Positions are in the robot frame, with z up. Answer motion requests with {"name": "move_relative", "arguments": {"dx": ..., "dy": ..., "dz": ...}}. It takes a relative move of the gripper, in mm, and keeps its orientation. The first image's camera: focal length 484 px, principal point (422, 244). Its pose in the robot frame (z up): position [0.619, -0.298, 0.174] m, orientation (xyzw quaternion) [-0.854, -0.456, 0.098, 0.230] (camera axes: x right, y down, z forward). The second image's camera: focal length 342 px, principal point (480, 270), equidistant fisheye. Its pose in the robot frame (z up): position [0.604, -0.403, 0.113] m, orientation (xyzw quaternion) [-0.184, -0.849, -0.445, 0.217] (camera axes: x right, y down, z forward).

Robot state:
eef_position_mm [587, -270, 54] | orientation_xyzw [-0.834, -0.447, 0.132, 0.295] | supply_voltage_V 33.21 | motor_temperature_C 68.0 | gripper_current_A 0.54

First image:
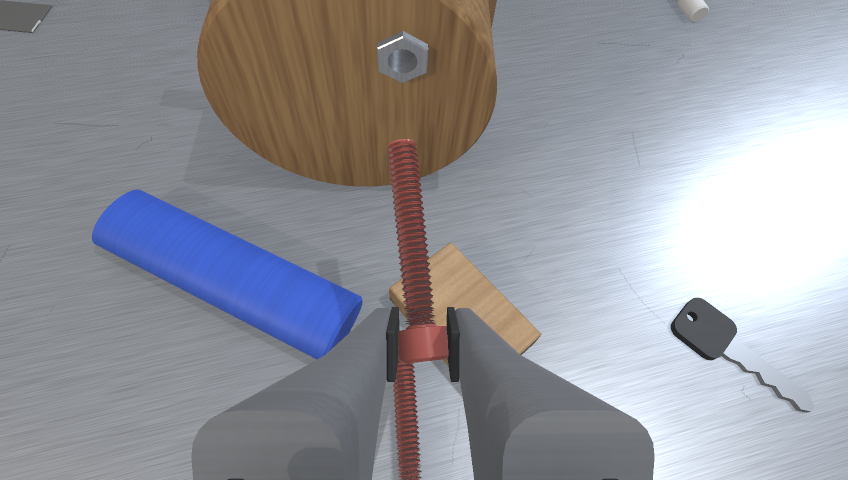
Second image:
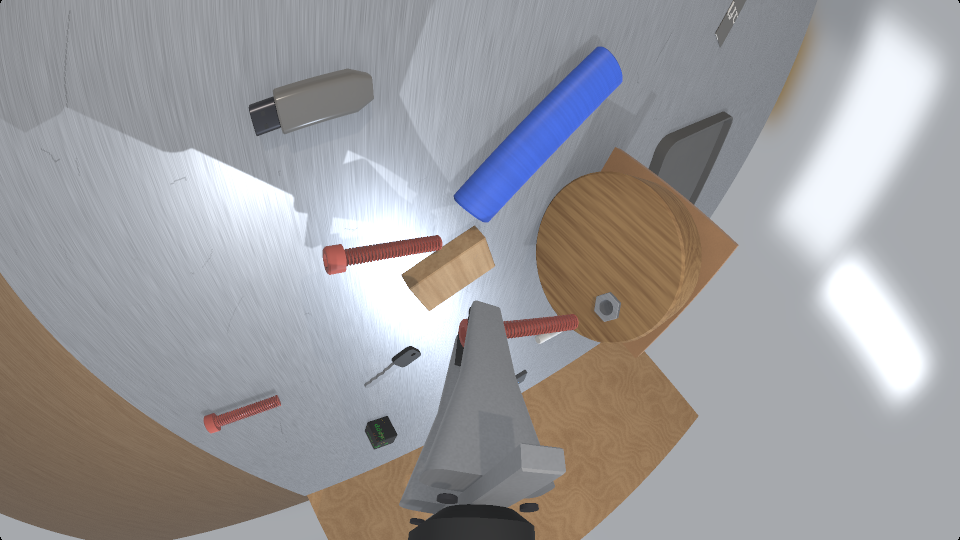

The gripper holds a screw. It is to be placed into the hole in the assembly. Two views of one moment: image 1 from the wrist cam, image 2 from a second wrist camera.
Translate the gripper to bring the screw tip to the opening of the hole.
{"name": "move_relative", "arguments": {"dx": -27, "dy": 18, "dz": 0}}
